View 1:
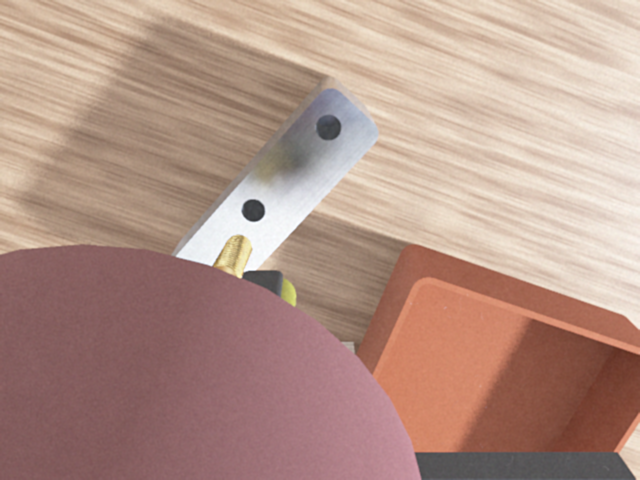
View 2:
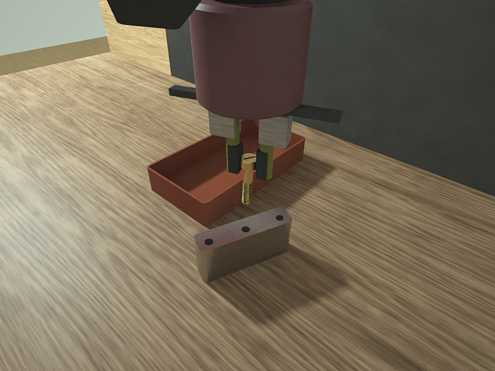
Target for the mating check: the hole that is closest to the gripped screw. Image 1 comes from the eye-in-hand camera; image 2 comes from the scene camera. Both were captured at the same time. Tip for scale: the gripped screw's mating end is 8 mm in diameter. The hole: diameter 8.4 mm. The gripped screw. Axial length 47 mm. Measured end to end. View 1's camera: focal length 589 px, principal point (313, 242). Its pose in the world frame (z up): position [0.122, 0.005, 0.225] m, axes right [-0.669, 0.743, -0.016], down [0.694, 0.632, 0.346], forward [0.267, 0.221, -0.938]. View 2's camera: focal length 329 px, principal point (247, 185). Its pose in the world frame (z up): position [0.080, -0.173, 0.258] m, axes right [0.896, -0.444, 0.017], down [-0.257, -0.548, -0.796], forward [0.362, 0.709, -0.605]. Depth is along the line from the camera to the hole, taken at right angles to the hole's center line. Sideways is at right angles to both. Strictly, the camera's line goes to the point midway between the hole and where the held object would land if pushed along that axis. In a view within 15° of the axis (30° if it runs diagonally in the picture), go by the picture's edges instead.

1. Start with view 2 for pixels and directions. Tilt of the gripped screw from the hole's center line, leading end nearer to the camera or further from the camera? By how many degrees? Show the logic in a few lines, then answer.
If it were straight, the gripped screw would be seen about 50° from end-on
It's seen about 49° from end-on
Its rear end leans 50 - 49 = 1° nearer to the camera, so its leading end points further from the camera
=> further, 1 degree
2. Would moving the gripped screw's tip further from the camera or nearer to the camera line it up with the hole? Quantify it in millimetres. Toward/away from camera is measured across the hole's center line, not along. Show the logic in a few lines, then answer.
View 2: leading end at (246, 201), hole at (245, 229)
View 1: leading end at (239, 246), hole at (253, 210)
Let g be the gap along the axis, d the offset away from view 2's camera, and s the offset to the right in view 2
s ≈ 0.0 mm
In view 2 it looks 24.5 mm out along the axis: 0.71 g + 0.7 d = 24.5
In view 1 it looks -0.1 mm across the axis (right is positive): 0.68 d - 0.73 s = -0.1
Solving: g = 34.7 mm, d = -0.1 mm
=> further, 0.1 mm
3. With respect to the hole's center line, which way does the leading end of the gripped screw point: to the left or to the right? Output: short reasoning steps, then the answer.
Leading end at (246, 201)
30 mm back along its center line: (248, 174)
If it were straight, that would be at (246, 174)
The difference has a component of 1.6 px to the right
At about 1.2 px/mm, that's 1.6 / 1.2 = 1.3 mm
Its rear end leans asin(1.3 / 30) = 2° that way, so its leading end points to the left
=> left
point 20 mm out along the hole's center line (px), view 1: (246, 230)
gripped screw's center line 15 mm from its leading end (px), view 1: (228, 267)
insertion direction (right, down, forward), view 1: [0.02, -0.35, 0.94]
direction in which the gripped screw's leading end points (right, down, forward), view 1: [0.06, -0.35, 0.94]
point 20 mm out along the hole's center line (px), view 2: (246, 213)
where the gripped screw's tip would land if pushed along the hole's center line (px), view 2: (245, 229)
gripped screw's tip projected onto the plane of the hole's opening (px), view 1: (253, 210)
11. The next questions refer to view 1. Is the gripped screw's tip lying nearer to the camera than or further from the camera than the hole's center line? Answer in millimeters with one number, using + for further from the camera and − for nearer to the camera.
-0.1
